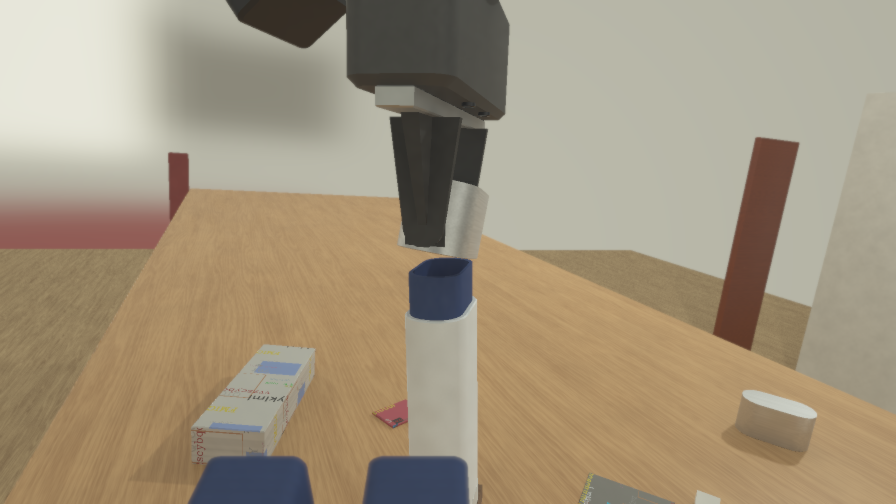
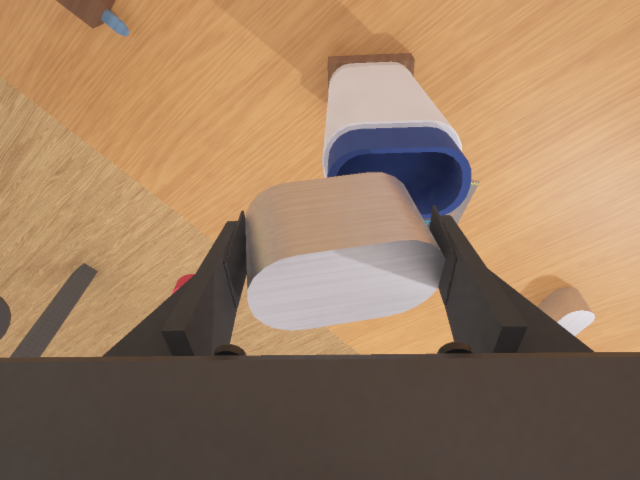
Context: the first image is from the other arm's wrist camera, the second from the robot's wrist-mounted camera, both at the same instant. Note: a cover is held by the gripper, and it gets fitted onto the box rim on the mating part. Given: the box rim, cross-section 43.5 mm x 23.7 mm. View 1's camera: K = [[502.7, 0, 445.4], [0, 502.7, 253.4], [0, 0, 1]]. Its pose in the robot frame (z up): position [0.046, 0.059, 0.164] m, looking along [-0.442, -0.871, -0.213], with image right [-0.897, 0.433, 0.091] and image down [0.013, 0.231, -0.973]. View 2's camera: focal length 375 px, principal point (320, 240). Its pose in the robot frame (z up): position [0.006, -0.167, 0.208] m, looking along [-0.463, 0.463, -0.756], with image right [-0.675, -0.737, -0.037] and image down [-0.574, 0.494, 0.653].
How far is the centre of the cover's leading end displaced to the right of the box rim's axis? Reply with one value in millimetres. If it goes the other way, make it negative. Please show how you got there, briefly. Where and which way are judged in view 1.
Leading end at (439, 252), box rim at (441, 266)
Gap along the axis ≈ 10.7 mm
Pushed straight on, it lands at (439, 277)
Its miss has a component of 2.4 px to the left
Scale that way ≈ 2.31 px/mm
Offset = 2.4 / 2.31 = 1.0 mm
Answer: -1.0
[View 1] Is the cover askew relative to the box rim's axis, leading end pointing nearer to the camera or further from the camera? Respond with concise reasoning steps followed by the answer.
If it were straight, the cover would be seen about 79° from end-on
It's seen about 88° from end-on
Its tail end leans 88 - 79 = 9° further from the camera, so its leading end points nearer to the camera
Answer: nearer
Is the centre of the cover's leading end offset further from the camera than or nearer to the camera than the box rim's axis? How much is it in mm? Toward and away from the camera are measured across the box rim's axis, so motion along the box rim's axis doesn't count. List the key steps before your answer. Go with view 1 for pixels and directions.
View 1: leading end at (439, 252), box rim at (441, 266)
View 2: leading end at (328, 217), box rim at (397, 185)
Let g be the gap along the axis, d the offset away from view 1's camera, and s the offset to the right in view 1
s ≈ -1.0 mm
In view 1 it looks 5.9 mm out along the axis: 0.98 g + 0.21 d = 5.9
In view 2 it looks -21.4 mm across the axis (right is positive): 1.0 d - 0.06 s = -21.4
Solving: g = 10.6 mm, d = -21.5 mm
Answer: nearer, 21.5 mm
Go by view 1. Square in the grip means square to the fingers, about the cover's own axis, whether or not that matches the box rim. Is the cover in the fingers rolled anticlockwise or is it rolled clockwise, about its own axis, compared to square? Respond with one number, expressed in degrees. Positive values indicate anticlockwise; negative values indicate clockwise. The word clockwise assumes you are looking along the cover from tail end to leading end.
-1
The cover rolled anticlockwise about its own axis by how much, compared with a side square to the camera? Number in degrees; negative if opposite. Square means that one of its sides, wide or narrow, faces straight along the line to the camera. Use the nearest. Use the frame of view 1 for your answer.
-13
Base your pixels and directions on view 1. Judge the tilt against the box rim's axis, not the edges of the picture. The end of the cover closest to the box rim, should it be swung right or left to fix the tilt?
It should be swung right.
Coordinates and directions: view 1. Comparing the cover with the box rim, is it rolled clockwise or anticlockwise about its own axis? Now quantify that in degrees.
0 degrees
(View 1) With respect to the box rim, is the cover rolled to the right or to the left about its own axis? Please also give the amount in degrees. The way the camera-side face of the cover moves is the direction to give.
0 degrees
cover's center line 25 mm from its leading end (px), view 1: (450, 192)
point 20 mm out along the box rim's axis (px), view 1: (441, 223)
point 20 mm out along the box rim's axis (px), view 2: (407, 219)
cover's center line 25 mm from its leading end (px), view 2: (346, 282)
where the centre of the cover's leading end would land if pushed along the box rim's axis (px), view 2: (329, 199)
